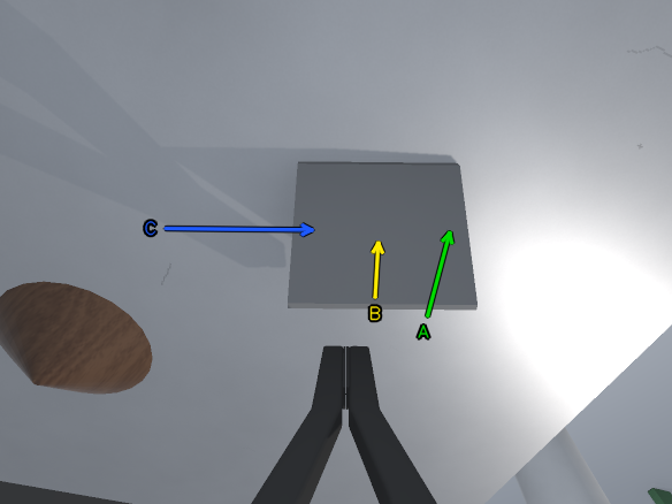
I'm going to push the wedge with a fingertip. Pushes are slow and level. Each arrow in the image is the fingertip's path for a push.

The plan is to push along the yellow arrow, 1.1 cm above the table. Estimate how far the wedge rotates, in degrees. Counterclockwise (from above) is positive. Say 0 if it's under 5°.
0

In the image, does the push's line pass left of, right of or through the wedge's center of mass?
Through it

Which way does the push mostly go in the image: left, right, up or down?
up

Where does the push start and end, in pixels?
From (375, 297) to (378, 243)
